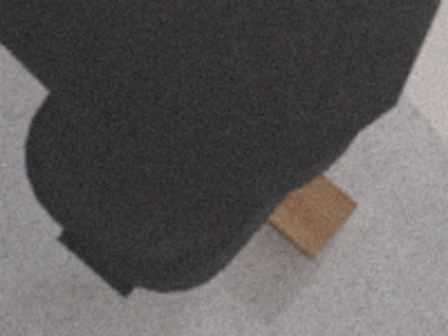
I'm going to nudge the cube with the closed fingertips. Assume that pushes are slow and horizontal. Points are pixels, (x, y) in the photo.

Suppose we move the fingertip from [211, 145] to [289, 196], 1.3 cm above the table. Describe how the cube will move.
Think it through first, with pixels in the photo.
In the photo, it goes mostly right.
The center of mass is at [308, 211].
The push's line passes through the center of mass.
Pushing right, through the center of mass, slides it with almost no turn.
Answer: It slides along with almost no turn.
